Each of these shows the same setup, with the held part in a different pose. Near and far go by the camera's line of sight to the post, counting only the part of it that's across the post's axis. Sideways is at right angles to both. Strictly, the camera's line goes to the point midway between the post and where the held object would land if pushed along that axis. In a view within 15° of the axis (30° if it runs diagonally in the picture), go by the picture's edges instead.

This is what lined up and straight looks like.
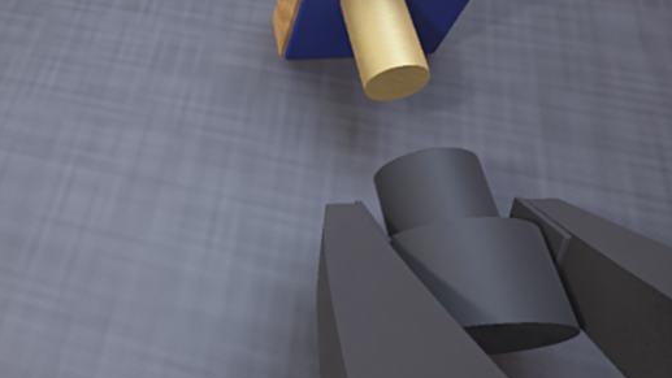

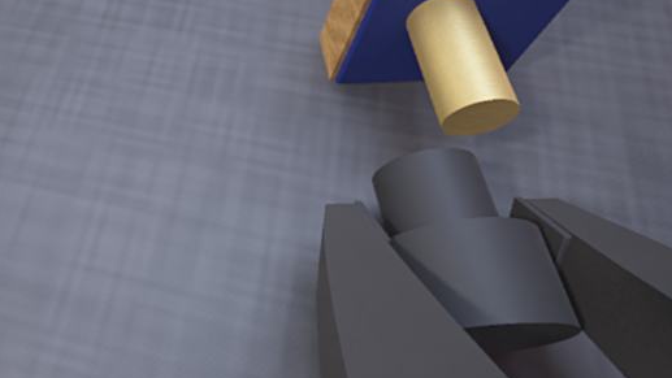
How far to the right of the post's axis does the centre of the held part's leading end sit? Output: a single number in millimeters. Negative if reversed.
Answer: -14.7
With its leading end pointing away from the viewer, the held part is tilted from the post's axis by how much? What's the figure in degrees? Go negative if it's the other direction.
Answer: -1
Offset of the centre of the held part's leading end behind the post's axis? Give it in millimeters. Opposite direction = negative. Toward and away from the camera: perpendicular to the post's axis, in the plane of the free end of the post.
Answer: 2.7
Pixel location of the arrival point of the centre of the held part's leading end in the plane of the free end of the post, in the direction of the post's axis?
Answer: (413, 141)
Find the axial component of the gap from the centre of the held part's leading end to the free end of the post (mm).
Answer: 8.1
